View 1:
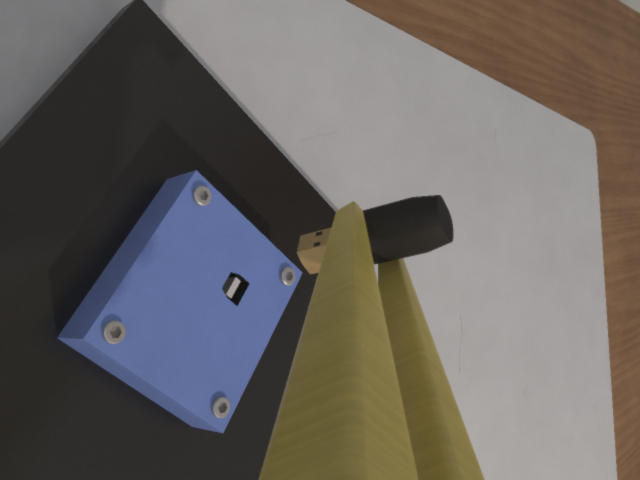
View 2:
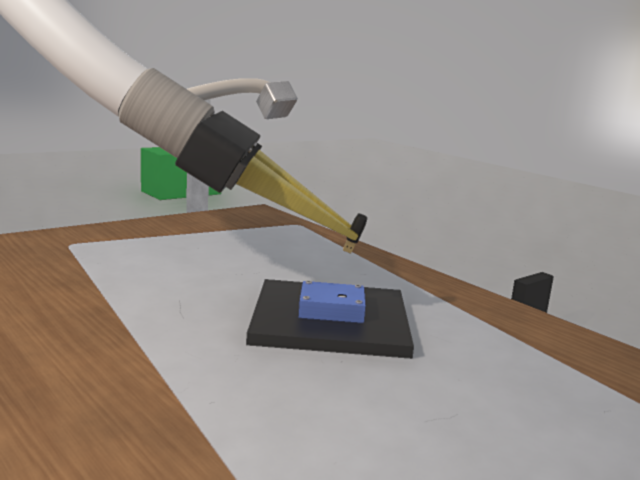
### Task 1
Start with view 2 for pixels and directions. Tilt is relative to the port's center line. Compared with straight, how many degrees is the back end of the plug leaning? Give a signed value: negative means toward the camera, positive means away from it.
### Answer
-9°

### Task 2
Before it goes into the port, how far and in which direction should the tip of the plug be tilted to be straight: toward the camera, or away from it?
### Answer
9° toward the camera

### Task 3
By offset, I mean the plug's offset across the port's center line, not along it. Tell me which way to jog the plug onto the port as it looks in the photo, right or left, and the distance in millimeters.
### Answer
Left, 1 millimeter

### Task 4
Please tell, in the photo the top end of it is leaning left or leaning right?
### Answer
right

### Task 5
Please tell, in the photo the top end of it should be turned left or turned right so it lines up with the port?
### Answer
left

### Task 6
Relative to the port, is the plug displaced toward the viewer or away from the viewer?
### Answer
Away from the viewer

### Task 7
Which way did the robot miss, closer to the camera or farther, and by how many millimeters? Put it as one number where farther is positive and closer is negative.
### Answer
+11 mm

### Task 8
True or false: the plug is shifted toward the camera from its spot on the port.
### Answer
False
